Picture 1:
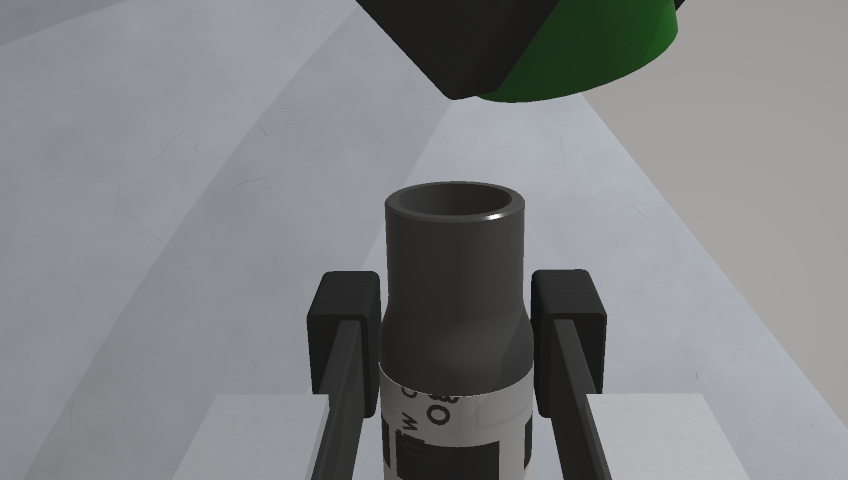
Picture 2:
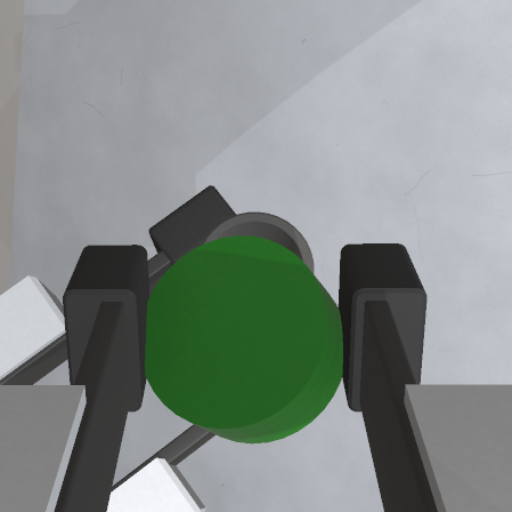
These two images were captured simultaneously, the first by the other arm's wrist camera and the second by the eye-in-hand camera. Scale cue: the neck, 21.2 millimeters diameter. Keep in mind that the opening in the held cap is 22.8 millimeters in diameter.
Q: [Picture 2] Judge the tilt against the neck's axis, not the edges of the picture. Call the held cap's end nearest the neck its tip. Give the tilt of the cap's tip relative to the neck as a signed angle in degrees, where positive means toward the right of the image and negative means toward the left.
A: +19°
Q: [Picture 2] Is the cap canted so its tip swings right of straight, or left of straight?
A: Right
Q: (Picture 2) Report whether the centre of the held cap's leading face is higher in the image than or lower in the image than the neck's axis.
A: Lower
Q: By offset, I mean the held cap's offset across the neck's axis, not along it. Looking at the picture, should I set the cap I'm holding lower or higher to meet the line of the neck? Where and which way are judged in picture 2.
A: higher
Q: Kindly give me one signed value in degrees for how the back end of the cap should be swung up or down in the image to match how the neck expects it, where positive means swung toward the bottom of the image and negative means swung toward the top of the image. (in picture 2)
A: +6°
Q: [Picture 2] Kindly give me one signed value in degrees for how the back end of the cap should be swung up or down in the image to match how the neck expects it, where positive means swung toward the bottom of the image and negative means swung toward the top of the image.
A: +6°
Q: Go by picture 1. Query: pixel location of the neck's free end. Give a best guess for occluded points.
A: (454, 198)
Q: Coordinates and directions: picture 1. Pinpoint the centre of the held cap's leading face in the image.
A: (567, 54)
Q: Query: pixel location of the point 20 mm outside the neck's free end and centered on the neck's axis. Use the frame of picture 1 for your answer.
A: (453, 63)
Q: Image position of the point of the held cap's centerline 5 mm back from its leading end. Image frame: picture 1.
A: (559, 17)
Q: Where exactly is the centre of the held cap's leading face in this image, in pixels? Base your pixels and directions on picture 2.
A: (257, 351)
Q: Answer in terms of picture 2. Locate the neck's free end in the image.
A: (254, 267)
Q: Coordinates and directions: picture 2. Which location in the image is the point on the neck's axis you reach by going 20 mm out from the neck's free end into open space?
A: (256, 236)
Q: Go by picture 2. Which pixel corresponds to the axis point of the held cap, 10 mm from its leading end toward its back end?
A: (235, 333)
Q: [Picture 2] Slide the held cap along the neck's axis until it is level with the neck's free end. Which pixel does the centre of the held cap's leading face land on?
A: (256, 371)
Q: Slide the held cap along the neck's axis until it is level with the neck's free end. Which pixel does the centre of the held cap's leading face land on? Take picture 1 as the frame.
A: (561, 219)
